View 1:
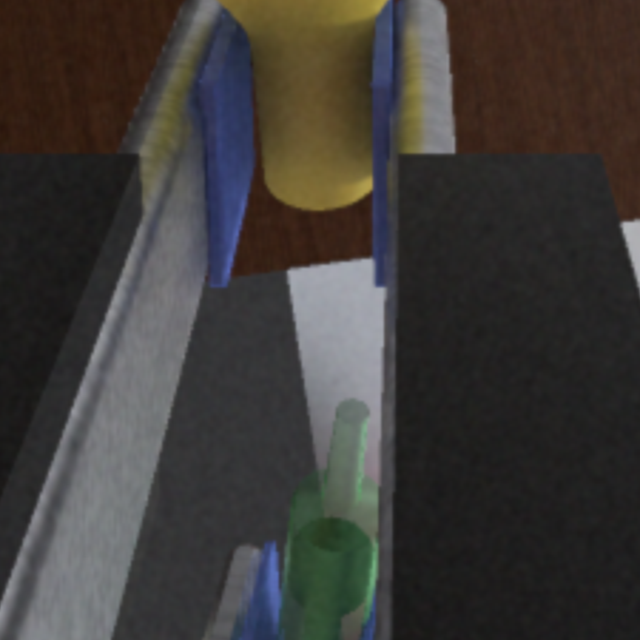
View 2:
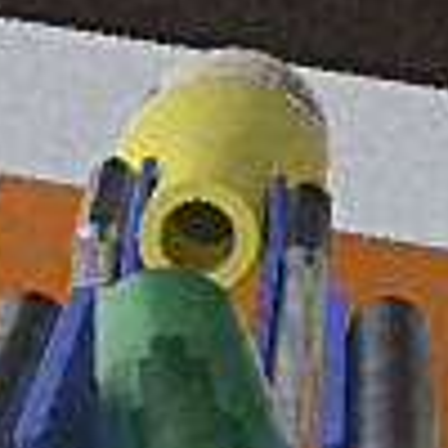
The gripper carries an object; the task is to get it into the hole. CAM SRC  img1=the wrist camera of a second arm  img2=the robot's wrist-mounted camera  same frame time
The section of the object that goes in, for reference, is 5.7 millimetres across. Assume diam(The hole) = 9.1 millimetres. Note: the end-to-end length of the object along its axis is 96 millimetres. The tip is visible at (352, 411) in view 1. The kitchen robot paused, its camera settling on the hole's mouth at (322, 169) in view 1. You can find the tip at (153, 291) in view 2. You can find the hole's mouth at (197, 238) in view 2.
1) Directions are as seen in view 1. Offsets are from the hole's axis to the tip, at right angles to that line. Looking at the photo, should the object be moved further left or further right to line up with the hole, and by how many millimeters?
Further left, 1.5 mm

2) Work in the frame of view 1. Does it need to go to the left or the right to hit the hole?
left

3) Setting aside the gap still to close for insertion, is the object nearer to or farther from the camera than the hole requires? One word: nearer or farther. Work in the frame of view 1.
farther

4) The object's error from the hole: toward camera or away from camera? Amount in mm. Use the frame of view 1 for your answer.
Away from camera, 4.5 mm.

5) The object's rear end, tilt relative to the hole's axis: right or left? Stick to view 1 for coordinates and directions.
left

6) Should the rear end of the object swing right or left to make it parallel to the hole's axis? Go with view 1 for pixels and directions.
right
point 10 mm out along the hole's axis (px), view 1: (327, 230)
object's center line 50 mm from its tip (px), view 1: (323, 618)
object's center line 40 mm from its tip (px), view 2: (178, 407)
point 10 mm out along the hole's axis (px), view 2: (190, 255)
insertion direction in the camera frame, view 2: [0.00, -0.19, 0.98]
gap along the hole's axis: 49.1 mm
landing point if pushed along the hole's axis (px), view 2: (193, 198)
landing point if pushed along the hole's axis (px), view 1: (332, 144)

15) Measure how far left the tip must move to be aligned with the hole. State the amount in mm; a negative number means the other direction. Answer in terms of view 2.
-0.4

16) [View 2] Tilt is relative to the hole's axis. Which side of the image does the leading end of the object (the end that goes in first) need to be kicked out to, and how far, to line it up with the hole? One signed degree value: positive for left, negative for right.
-8.2°

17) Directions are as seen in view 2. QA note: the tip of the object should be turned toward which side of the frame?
Right
